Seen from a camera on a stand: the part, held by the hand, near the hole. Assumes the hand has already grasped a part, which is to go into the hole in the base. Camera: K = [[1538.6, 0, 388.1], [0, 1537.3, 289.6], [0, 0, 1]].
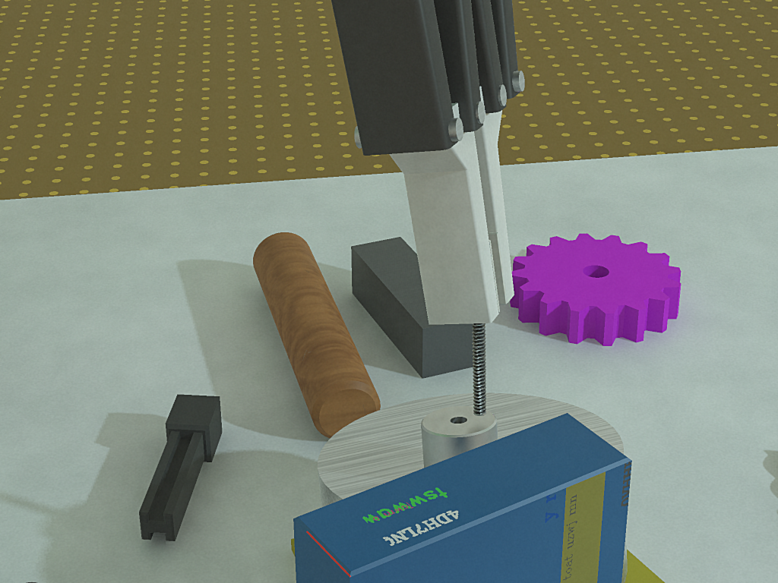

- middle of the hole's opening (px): [458, 420]
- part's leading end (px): [479, 413]
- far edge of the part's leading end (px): [479, 411]
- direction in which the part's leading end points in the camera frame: [0.03, 0.95, 0.31]
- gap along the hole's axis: 2 mm
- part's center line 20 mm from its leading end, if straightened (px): [474, 329]
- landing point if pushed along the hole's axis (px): [480, 422]
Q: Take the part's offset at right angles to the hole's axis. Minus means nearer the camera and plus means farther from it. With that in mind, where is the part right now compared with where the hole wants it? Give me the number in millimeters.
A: -2 mm
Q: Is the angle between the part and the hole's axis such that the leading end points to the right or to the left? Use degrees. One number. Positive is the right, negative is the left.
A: -3
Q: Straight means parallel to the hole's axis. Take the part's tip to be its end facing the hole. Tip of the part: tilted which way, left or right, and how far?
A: 3° to the left
